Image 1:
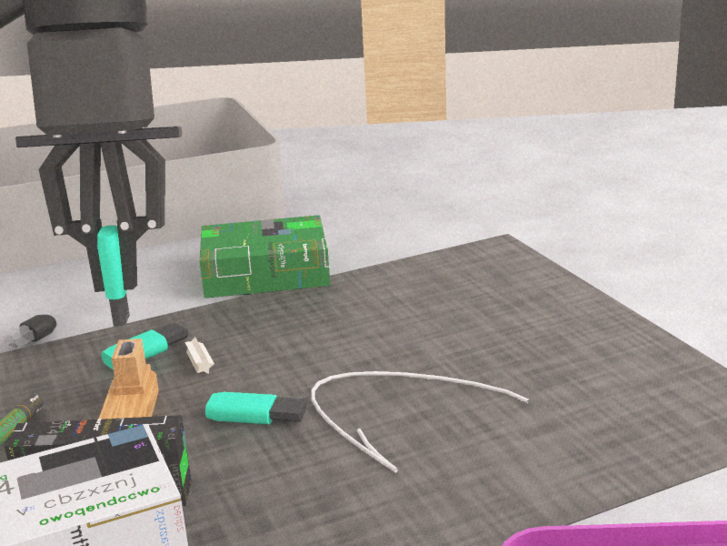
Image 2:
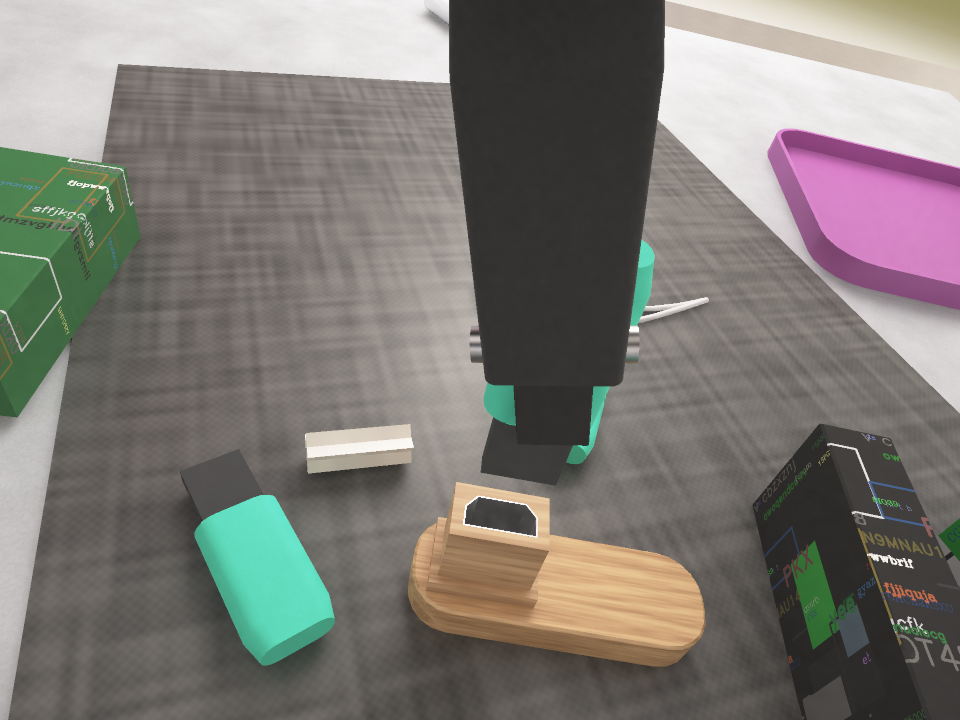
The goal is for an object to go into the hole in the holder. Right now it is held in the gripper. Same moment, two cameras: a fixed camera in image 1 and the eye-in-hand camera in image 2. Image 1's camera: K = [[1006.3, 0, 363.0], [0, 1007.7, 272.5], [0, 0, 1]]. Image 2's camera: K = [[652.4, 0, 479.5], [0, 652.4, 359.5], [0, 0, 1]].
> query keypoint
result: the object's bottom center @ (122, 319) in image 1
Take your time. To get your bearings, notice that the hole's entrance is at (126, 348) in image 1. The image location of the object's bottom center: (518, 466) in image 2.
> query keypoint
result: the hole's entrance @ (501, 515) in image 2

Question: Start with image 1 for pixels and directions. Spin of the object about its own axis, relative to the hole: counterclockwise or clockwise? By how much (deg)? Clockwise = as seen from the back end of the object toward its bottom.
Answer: 0°

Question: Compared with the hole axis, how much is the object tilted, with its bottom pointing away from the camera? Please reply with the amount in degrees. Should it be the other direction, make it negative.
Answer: 0

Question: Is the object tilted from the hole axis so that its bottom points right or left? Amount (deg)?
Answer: 0°

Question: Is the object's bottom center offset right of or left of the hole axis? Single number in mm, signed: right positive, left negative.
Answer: 0.0
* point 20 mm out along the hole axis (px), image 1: (121, 317)
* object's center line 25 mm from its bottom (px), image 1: (115, 280)
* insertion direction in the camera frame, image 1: [0.05, 0.91, 0.42]
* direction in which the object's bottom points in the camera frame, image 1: [0.05, 0.91, 0.41]
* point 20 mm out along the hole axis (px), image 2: (520, 462)
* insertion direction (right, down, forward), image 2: [-0.18, 0.71, 0.68]
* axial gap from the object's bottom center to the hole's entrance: 18.6 mm
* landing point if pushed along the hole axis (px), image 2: (500, 515)
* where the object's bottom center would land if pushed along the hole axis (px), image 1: (126, 348)

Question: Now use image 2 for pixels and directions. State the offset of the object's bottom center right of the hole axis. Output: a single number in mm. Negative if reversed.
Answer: -0.1
